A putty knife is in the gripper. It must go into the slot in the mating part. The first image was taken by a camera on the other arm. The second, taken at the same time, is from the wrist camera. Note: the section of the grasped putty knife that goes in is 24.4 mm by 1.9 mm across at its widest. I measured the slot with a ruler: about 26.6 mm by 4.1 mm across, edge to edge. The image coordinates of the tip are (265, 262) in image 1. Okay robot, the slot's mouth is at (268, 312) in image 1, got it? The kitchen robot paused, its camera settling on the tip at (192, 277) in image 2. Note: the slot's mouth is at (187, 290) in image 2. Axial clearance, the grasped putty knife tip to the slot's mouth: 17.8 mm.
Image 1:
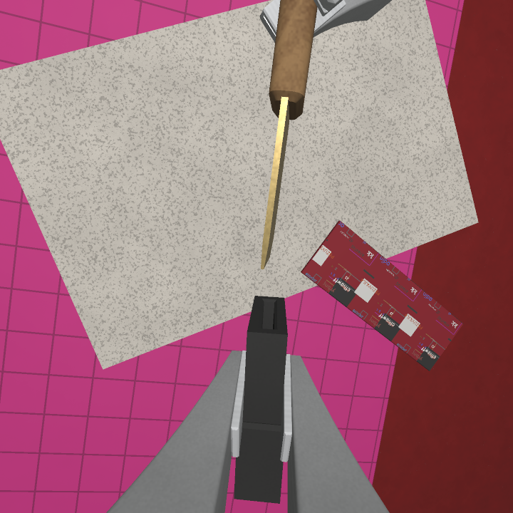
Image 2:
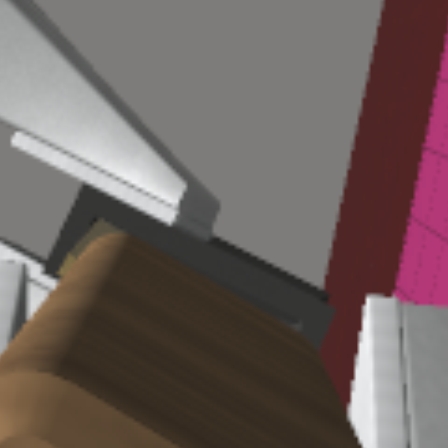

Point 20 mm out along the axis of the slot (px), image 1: (272, 256)
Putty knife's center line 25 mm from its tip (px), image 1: (275, 187)
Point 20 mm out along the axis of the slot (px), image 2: (187, 296)
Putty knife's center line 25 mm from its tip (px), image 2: (191, 304)
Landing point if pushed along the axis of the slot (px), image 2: (192, 274)
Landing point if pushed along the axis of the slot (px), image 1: (262, 311)
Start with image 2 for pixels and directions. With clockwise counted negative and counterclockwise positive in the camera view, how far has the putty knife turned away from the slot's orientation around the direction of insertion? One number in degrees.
-3°
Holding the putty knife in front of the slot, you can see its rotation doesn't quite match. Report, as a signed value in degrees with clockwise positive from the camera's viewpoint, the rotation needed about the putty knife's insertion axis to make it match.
-3 degrees
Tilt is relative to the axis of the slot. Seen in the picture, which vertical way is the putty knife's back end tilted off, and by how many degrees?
Down, 4°
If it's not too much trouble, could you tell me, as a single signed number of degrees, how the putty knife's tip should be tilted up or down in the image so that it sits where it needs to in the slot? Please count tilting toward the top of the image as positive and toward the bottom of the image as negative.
-4°
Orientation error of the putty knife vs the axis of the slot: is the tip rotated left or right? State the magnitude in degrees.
0 degrees
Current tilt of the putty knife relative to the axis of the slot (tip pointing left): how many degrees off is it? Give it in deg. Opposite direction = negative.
0
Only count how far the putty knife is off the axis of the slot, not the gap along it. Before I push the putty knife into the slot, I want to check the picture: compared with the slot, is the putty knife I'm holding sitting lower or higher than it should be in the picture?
higher
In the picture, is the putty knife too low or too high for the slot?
It's too high in the picture.
